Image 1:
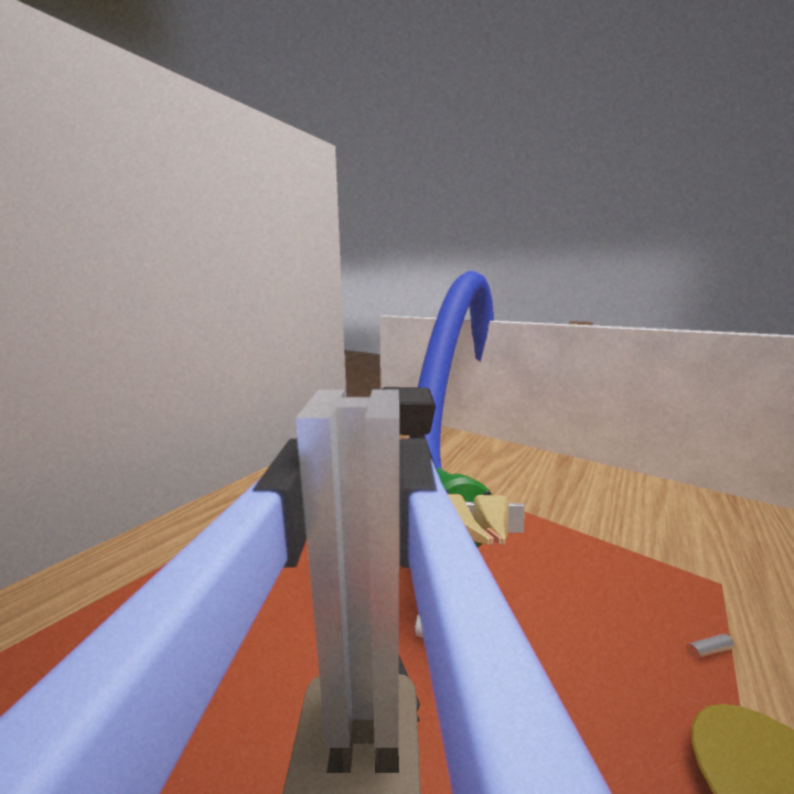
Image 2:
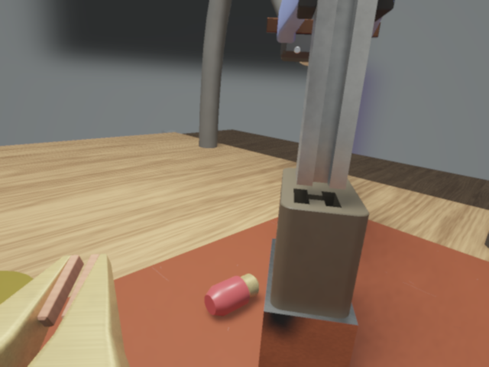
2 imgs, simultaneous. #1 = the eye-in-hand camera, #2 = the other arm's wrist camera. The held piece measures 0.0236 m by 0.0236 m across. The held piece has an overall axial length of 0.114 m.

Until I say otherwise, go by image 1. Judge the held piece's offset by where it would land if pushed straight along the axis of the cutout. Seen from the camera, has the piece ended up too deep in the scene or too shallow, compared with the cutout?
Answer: Too deep

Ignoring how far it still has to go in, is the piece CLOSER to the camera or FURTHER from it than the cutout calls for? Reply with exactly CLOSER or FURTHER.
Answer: FURTHER
